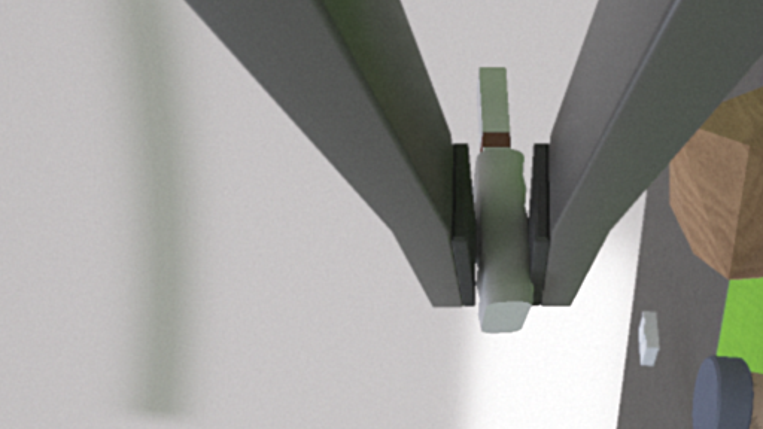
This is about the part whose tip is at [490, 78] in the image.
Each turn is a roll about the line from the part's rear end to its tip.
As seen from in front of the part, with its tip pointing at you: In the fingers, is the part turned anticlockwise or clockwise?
anticlockwise
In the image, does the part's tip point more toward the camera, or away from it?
away
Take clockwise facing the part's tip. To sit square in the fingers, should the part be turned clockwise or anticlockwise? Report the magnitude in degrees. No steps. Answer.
clockwise, 6.1°
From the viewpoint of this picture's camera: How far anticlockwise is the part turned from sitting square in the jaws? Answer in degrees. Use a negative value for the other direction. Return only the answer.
-6.1
